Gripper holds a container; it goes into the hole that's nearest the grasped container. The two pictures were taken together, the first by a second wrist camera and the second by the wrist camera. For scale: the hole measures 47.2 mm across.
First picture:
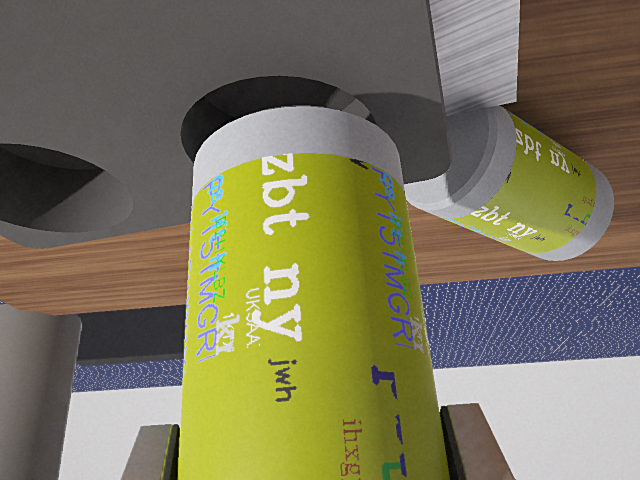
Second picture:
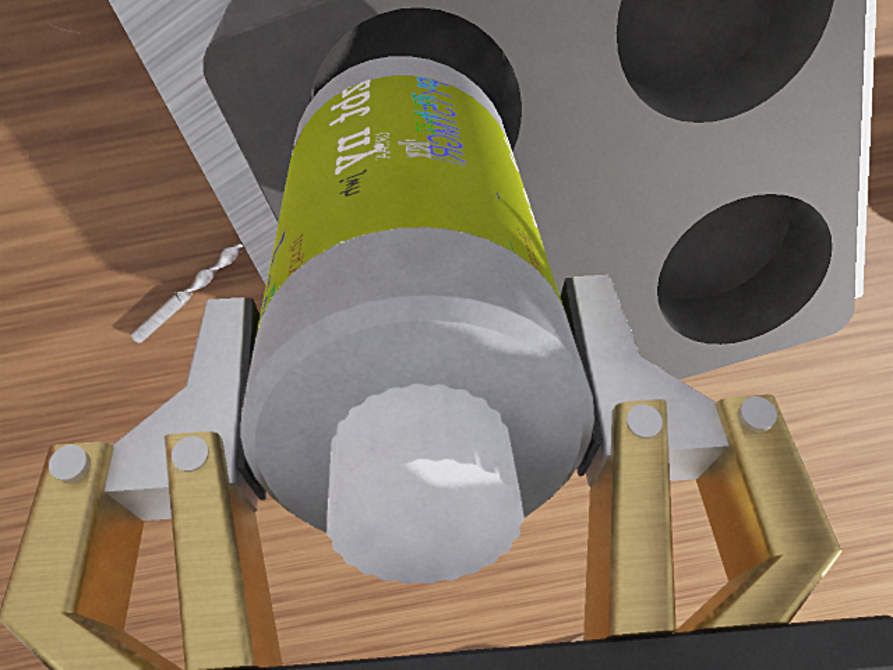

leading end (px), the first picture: (297,167)
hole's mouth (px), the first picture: (280,144)
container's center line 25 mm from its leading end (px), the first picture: (302,268)
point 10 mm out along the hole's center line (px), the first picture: (281,179)
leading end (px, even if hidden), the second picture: (401,160)
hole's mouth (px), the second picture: (416,120)
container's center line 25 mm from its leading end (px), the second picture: (405,218)
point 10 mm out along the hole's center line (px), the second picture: (420,137)
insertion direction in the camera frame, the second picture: [-0.10, -0.60, 0.79]
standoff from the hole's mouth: 9.9 mm
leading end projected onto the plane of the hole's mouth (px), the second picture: (399,142)
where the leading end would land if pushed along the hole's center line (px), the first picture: (296,131)
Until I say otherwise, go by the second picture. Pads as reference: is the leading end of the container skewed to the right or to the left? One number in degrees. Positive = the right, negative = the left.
0
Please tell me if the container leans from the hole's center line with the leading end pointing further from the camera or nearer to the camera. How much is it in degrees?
nearer, 1 degree
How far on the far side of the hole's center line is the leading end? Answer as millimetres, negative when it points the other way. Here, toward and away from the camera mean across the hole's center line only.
4.4
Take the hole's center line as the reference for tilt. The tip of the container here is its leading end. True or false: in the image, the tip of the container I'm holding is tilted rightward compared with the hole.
True
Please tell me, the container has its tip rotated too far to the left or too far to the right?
Too far to the right.
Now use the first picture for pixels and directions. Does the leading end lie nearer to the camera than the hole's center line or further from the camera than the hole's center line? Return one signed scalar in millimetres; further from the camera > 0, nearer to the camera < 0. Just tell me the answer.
-5.1
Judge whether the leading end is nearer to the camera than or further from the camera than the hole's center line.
nearer
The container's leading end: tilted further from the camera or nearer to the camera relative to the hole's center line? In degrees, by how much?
further, 1 degree
